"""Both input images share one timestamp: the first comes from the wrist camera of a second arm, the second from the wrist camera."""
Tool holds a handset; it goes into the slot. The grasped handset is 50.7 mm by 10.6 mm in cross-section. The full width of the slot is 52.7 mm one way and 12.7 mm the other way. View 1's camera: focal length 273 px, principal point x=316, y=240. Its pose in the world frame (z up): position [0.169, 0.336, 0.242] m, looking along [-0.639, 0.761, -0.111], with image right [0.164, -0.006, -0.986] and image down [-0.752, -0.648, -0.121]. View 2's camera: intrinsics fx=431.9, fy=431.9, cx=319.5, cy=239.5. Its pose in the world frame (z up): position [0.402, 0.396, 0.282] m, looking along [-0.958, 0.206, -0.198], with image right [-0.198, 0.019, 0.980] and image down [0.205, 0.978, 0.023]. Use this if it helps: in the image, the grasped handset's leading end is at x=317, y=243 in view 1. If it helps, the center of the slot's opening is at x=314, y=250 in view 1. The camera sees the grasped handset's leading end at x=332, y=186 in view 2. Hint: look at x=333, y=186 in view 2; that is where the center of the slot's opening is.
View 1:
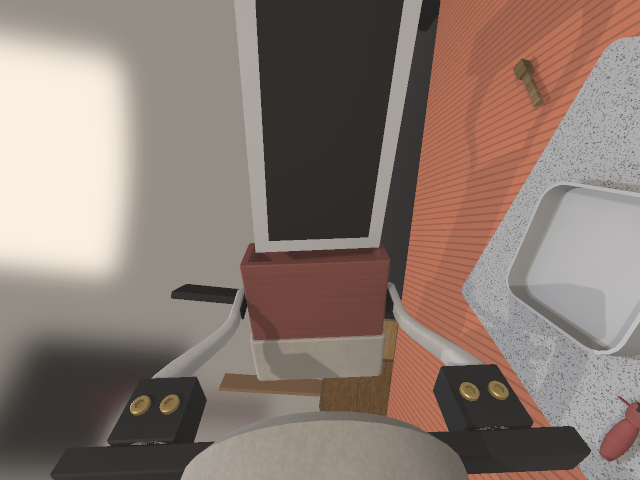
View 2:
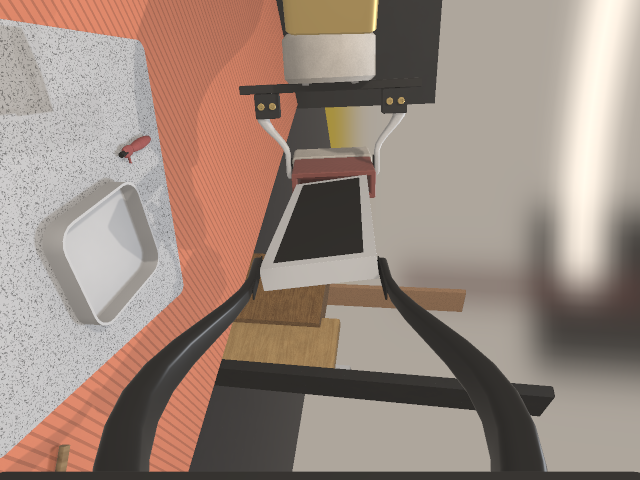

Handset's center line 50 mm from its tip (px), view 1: x=323, y=113
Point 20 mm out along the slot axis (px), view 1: x=313, y=207
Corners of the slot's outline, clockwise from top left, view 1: x=256, y=246, x=372, y=241, x=378, y=255, x=250, y=260
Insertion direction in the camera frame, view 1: [0.03, 0.89, 0.45]
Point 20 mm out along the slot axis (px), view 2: x=334, y=195
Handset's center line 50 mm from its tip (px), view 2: x=328, y=209
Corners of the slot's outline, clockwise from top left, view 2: x=297, y=179, x=370, y=176, x=370, y=192, x=298, y=195
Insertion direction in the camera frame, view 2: [0.00, -0.43, 0.90]
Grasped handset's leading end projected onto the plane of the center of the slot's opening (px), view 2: x=332, y=185
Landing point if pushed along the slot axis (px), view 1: x=317, y=251

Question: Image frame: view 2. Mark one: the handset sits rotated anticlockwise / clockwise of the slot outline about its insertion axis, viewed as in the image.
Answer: anticlockwise

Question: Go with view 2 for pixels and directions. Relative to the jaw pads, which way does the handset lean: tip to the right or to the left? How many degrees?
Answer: Right, 4°

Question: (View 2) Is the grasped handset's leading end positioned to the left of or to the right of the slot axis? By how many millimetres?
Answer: Left, 1.2 mm

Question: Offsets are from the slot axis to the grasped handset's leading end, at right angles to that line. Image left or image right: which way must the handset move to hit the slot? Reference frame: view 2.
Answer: Image right

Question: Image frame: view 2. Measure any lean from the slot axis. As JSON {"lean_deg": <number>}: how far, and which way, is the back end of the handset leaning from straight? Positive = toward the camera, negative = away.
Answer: {"lean_deg": 3}

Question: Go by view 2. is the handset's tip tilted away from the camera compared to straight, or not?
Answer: yes

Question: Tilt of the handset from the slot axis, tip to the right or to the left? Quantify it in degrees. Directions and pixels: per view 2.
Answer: Right, 4°

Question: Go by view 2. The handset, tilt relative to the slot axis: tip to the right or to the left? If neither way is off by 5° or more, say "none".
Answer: none

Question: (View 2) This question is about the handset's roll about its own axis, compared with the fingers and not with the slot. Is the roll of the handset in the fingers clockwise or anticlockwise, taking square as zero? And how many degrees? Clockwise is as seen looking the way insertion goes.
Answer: Anticlockwise, 9°

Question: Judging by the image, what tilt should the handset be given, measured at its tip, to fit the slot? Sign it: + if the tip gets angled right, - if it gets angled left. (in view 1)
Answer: 4°
